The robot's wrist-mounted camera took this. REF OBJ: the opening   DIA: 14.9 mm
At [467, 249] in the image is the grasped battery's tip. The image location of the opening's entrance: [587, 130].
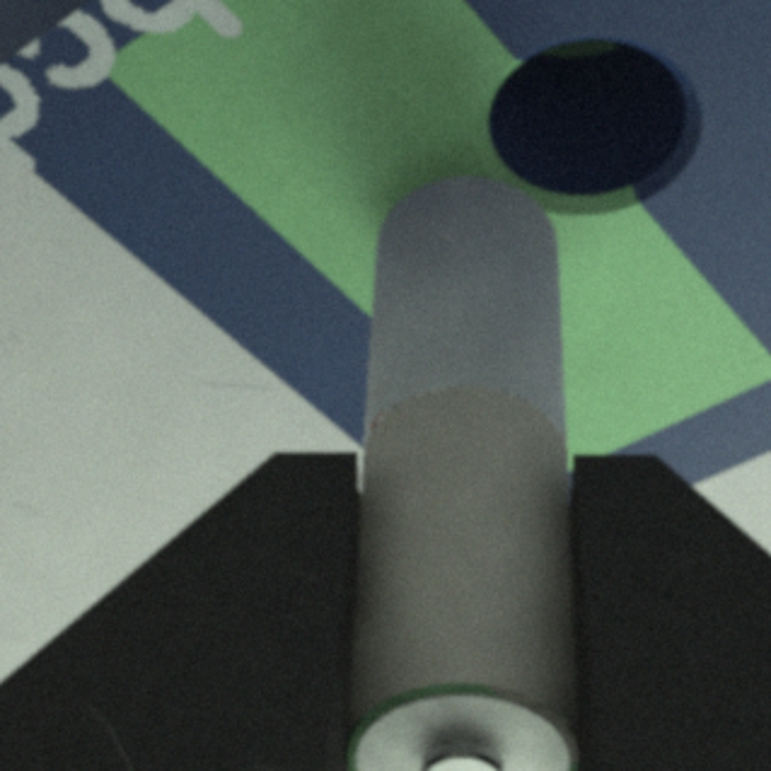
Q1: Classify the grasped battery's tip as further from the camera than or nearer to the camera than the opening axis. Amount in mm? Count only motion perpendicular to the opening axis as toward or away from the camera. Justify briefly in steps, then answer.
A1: Tip at [467, 249], opening at [587, 130]
Gap along the axis ≈ 2.1 mm
Pushed straight in, it lands at [466, 230]
Its miss has a component of 93.2 px further from the camera
Scale that way ≈ 9.91 px/mm
Offset = 93.2 / 9.91 = 9.4 mm
=> Further, 9.4 mm
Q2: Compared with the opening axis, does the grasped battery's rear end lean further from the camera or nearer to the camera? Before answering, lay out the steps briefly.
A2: If it were straight, the grasped battery would be seen about 43° from end-on
It's seen about 38° from end-on
Its rear end leans 43 - 38 = 5° nearer to the camera, so its tip points further from the camera
=> Nearer
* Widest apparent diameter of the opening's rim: 200 px
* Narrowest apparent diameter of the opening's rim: 155 px
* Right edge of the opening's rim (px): [687, 124]
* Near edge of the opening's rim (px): [587, 48]
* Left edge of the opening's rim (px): [488, 136]
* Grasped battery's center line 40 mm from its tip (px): [463, 636]
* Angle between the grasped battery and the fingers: 0 degrees
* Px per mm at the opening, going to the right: 13.4
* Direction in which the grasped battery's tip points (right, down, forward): [0.02, -0.74, 0.67]
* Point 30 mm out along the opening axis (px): [610, 433]
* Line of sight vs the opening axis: 40 degrees
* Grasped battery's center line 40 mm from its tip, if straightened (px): [473, 674]
